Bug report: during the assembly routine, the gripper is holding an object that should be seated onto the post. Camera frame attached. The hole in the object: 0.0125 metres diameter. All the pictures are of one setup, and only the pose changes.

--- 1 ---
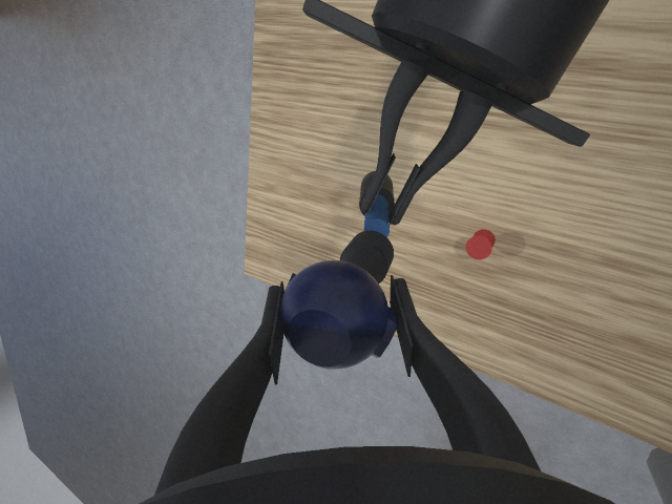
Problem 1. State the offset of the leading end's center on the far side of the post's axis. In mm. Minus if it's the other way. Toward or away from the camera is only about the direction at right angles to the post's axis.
-1

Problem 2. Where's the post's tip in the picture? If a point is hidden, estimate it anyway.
[376, 230]

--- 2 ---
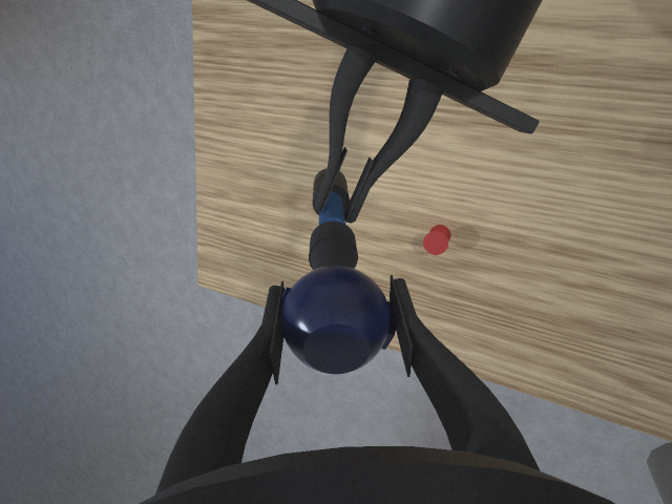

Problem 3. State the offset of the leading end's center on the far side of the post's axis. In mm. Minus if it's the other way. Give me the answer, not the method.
0

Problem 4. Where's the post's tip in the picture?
[332, 229]

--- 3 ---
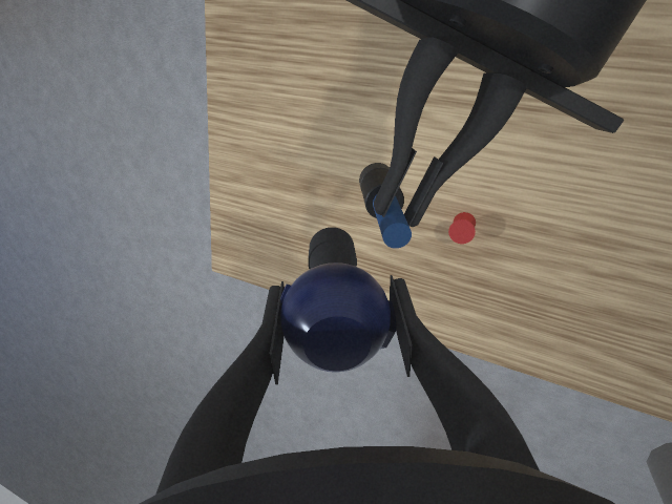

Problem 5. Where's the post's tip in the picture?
[397, 235]

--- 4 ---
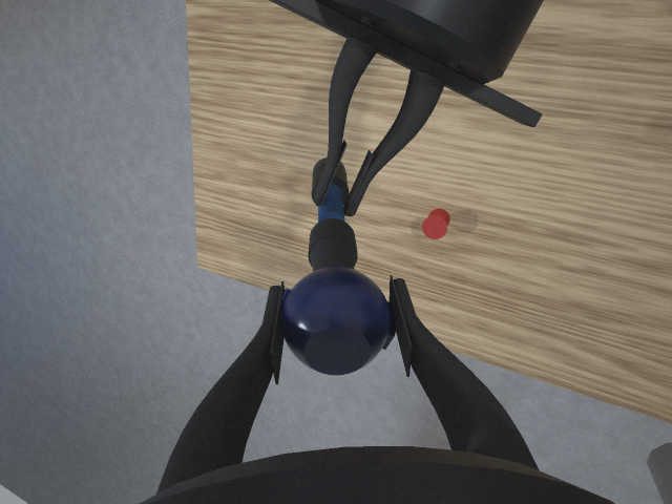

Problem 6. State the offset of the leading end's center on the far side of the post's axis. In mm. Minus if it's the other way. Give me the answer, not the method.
0

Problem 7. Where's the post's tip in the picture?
[331, 224]

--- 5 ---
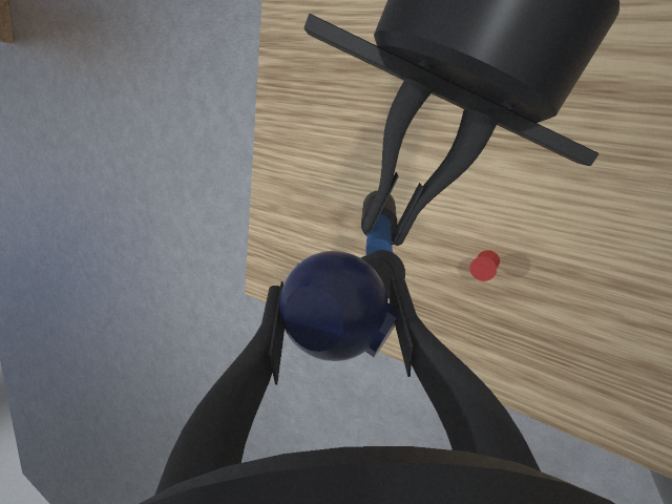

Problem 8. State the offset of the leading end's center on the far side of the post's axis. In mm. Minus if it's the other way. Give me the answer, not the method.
2

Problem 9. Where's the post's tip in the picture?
[379, 251]

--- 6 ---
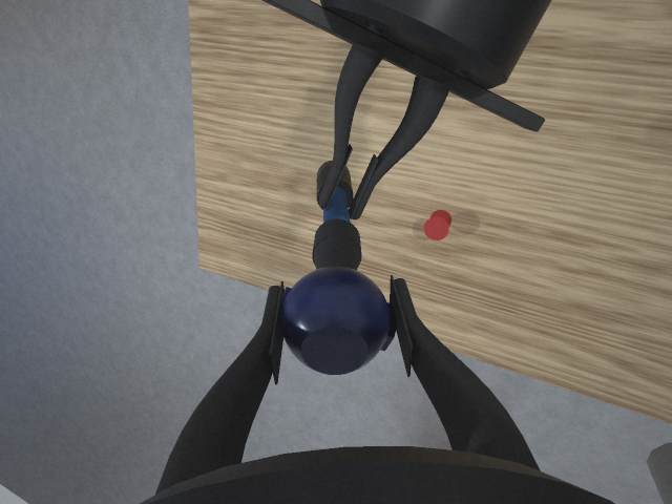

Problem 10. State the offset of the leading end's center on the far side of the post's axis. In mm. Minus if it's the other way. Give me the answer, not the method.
-2

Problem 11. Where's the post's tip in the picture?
[337, 227]

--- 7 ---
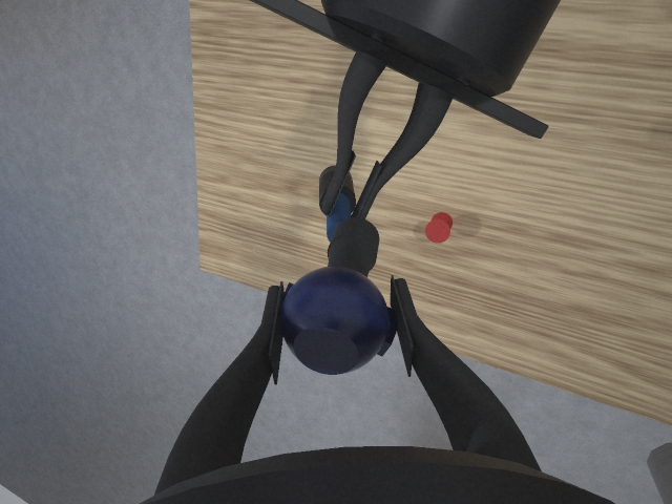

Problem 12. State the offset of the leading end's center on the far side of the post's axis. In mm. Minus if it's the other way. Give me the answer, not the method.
-4

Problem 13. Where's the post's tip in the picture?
[340, 234]

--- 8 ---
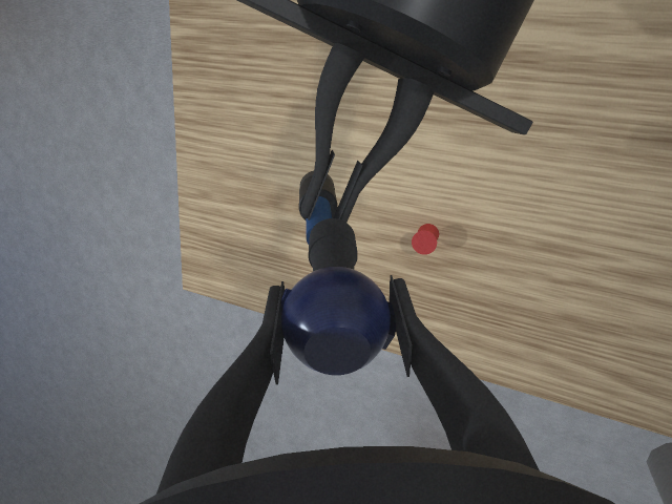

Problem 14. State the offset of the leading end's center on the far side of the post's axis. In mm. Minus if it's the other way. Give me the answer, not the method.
-1

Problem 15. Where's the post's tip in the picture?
[320, 237]
